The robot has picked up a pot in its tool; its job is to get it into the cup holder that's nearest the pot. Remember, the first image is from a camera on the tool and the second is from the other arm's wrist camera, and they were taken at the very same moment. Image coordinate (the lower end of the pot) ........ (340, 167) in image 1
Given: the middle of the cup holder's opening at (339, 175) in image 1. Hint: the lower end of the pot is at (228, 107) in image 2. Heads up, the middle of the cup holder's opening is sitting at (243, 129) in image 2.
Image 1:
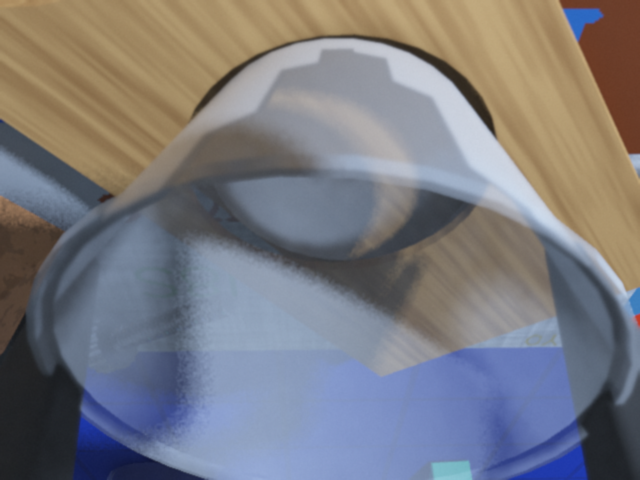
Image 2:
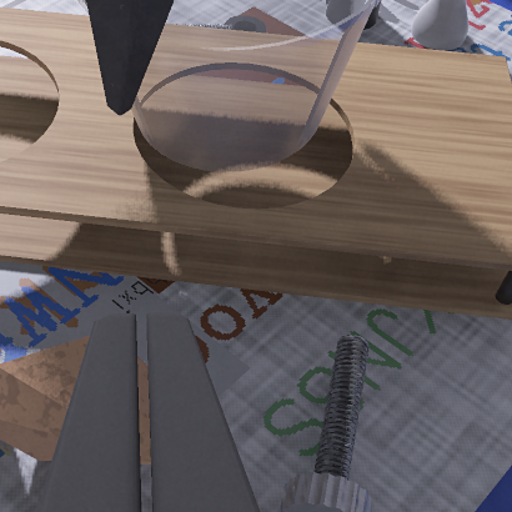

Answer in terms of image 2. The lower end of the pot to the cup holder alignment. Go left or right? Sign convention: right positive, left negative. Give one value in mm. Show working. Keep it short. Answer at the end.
Leading end at (228, 107), cup holder at (243, 129)
Gap along the axis ≈ 4.5 mm
Pushed straight in, it lands at (226, 119)
Its miss has a component of 18.5 px left
Scale that way ≈ 3.46 px/mm
Offset = 18.5 / 3.46 = 5.3 mm
Answer: 5.3
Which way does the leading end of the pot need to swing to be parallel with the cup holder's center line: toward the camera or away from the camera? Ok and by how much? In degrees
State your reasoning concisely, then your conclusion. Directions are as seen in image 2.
If it were straight, the pot would be seen about 52° from end-on
It's seen about 50° from end-on
Its rear end leans 52 - 50 = 2° toward the camera, so its leading end points away from the camera
Answer: Toward, 2°
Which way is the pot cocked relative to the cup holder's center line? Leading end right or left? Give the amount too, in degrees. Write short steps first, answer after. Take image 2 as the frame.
Leading end at (228, 107)
30 mm back along its center line: (229, 15)
If it were straight, that would be at (241, 14)
The difference has a component of 11.5 px left
At about 3.86 px/mm, that's 11.5 / 3.86 = 3.0 mm
Its rear end leans asin(3.0 / 30) = 6° that way, so its leading end points right
Answer: Right, 6°
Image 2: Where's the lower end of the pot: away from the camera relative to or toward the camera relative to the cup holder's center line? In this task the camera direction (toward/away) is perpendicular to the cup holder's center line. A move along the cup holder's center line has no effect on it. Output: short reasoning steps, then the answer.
Image 2: leading end at (228, 107), cup holder at (243, 129)
Image 1: leading end at (340, 167), cup holder at (339, 175)
Let g be the gap along the axis, d the offset away from image 2's camera, and s the offset to the right in image 2
s ≈ -5.3 mm
In image 2 it looks 5.6 mm out along the axis: 0.77 g + 0.63 d + 0.01 s = 5.6
In image 1 it looks -1.5 mm out along the axis: 0.69 g - 0.37 d + 0.62 s = -1.5
Solving: g = 4.5 mm, d = 3.5 mm
Answer: Away
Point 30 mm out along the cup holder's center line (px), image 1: (346, 296)
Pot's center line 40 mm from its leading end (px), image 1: (329, 342)
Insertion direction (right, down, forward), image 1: [-0.02, -0.77, 0.64]
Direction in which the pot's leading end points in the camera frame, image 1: [0.06, -0.72, 0.69]
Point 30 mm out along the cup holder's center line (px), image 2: (258, 39)
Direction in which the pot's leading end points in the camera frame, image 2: [0.07, 0.60, 0.79]
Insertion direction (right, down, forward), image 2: [-0.03, 0.62, 0.78]
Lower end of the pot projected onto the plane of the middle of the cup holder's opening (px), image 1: (339, 152)
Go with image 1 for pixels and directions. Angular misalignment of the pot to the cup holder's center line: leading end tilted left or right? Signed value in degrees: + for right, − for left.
5
